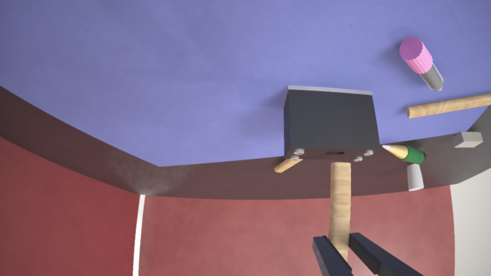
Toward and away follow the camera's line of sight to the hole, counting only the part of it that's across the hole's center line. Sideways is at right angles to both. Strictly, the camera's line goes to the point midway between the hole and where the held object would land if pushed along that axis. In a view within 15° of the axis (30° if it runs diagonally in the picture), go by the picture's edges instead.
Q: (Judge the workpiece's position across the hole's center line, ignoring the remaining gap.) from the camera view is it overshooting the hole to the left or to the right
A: to the right

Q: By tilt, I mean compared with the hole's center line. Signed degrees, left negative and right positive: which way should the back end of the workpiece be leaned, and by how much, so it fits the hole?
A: +2.5°

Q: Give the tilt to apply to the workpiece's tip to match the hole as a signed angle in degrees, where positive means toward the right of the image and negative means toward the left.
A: -2.5°
